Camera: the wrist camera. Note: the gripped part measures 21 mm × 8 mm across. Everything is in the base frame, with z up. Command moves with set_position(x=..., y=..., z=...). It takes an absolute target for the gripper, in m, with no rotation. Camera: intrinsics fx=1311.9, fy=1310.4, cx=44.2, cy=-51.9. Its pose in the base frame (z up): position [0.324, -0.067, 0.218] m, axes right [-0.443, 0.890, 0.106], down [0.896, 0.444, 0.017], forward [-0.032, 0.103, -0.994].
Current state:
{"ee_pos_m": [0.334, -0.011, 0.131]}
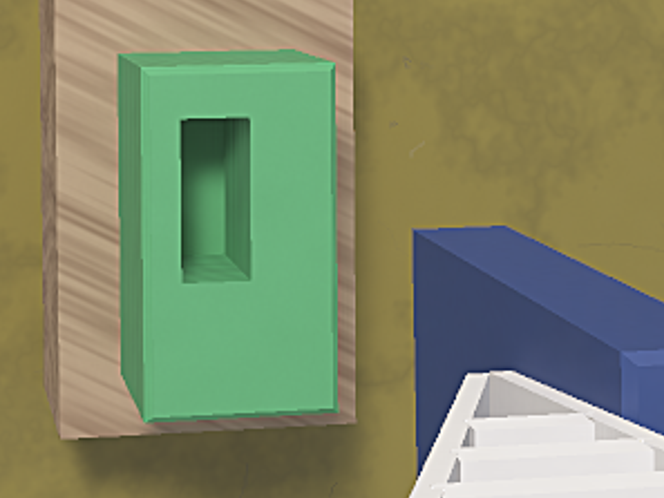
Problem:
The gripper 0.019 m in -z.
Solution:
set_position(x=0.334, y=-0.011, z=0.112)
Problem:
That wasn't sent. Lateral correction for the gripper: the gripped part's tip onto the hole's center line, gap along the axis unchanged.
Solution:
set_position(x=0.338, y=-0.013, z=0.131)
